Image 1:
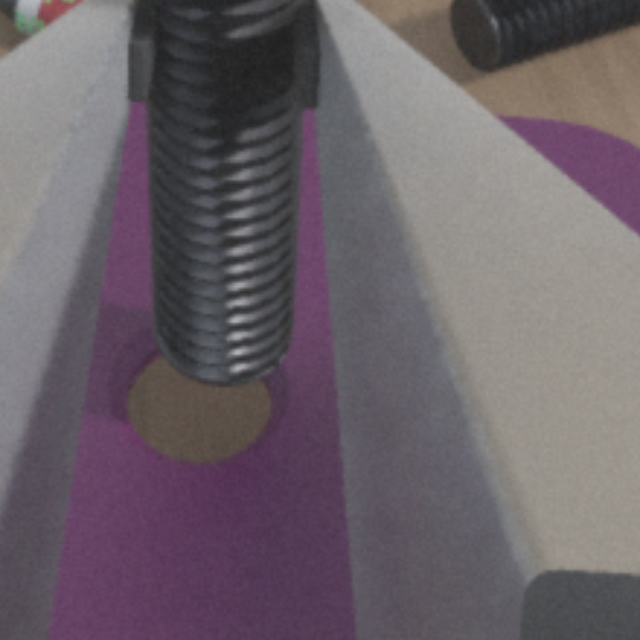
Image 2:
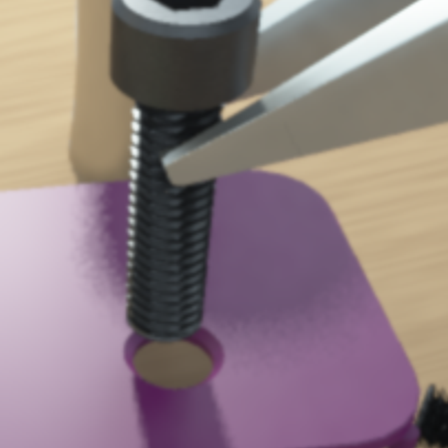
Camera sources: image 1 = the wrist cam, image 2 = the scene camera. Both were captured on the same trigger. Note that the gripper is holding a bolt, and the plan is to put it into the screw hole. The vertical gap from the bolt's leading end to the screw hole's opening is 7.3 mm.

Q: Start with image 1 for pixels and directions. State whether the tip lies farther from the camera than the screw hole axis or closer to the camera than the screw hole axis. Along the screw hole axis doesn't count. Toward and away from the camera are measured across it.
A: farther
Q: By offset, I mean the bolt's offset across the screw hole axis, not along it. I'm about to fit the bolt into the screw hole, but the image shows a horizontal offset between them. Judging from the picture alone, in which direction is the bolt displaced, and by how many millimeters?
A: Right, 2.9 mm.
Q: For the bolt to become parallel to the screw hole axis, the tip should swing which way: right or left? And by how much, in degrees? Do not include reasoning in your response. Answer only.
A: 0°
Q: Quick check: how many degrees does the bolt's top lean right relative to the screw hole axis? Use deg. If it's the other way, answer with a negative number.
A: 0
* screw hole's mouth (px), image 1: (198, 385)
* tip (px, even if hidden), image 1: (223, 330)
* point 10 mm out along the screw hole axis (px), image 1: (197, 326)
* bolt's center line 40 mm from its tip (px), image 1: (225, 53)
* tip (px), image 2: (163, 318)
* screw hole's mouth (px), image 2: (173, 353)
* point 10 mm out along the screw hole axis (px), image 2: (176, 316)
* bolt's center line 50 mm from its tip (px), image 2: (178, 104)
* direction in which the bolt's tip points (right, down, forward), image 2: [0.04, 0.74, 0.67]
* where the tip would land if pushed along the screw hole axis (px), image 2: (161, 345)
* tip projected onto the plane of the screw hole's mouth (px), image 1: (223, 373)
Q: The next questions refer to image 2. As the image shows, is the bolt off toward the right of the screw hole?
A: No
